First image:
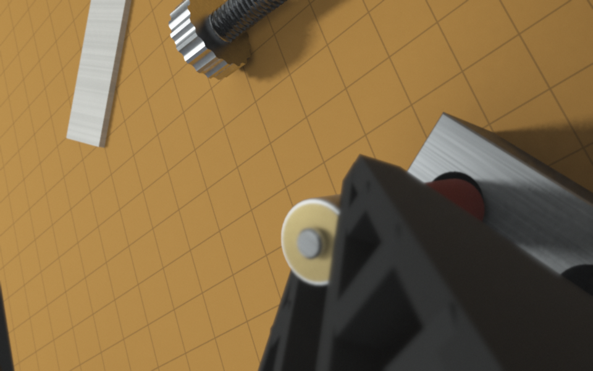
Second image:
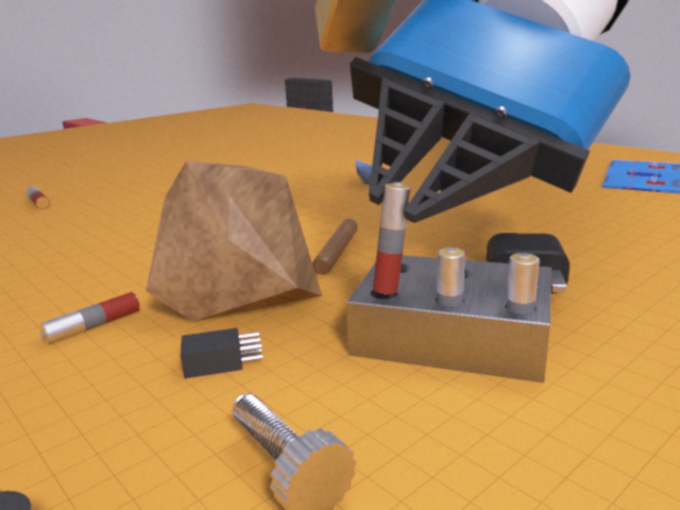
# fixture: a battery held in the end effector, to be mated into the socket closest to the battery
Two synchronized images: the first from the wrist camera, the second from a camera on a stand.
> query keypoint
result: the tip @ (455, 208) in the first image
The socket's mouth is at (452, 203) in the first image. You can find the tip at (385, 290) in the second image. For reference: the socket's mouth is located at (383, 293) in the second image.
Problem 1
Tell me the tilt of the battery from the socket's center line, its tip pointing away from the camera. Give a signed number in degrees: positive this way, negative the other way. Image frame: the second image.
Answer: -4
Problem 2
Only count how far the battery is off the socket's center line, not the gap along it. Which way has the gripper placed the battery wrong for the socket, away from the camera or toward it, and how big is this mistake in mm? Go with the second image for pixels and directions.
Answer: Away from the camera, 1.3 mm.
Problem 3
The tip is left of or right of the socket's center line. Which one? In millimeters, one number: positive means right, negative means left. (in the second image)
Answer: 0.5
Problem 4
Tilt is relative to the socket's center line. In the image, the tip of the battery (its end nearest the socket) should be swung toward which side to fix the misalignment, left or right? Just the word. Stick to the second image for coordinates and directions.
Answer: right
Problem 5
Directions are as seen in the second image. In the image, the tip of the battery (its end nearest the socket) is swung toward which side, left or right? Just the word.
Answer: left
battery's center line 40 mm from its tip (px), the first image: (332, 238)
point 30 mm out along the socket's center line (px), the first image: (363, 191)
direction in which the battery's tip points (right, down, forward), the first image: [0.60, -0.06, 0.80]
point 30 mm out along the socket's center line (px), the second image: (382, 224)
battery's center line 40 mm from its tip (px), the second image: (396, 195)
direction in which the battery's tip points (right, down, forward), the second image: [-0.09, 0.95, 0.30]
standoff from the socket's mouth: 0.8 mm
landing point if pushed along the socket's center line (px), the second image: (385, 291)
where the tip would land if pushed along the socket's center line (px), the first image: (457, 208)
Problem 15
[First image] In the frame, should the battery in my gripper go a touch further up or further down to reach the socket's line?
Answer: up
